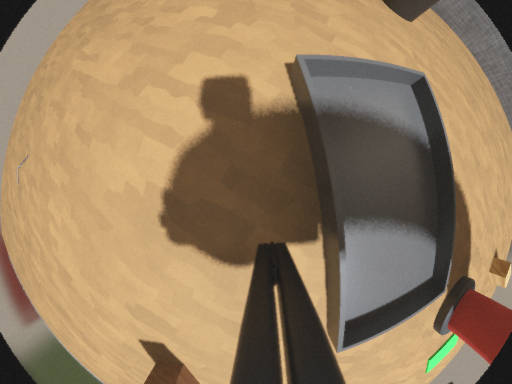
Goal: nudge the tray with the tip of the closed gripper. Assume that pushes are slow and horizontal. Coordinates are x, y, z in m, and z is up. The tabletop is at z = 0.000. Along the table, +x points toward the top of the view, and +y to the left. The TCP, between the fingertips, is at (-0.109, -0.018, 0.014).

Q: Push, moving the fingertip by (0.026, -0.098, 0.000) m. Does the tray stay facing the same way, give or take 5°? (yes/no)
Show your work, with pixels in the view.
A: The push goes from (271, 253) to (407, 203).
In the view, it goes mostly right.
The center of mass is at (399, 202). Projected to the push's height, it's at (406, 202).
The push's line passes through the center of mass.
Pushing right, through the center of mass, slides it with almost no turn.
Answer: yes

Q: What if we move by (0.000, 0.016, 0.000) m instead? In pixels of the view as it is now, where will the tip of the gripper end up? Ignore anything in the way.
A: (242, 253)

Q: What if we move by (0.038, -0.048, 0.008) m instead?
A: (358, 185)

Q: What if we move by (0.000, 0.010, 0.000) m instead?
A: (254, 253)
